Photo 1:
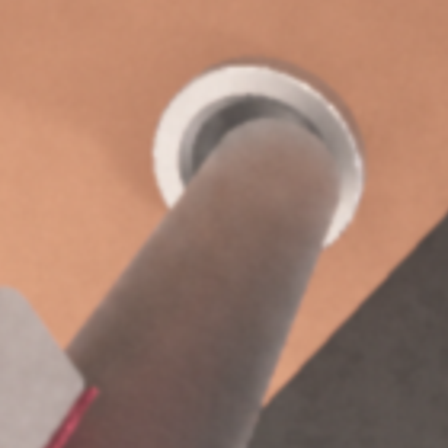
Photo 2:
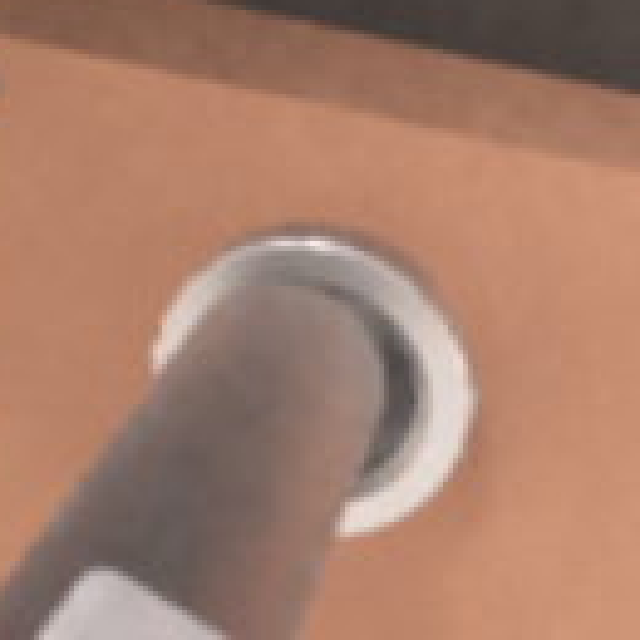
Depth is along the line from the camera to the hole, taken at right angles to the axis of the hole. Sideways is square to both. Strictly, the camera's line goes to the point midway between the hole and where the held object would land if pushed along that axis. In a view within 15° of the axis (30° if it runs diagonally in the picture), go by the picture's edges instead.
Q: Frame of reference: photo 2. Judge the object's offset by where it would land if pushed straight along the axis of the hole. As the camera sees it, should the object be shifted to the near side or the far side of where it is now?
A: the far side
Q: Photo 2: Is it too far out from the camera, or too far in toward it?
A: Too far in toward the camera, 2.6 mm.
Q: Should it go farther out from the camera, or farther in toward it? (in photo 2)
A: Farther out from the camera, 2.6 mm.
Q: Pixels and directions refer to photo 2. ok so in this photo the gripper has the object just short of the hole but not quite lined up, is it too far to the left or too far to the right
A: too far to the left
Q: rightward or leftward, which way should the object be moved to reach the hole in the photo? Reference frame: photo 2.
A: rightward
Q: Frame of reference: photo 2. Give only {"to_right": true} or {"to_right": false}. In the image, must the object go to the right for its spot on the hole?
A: {"to_right": true}
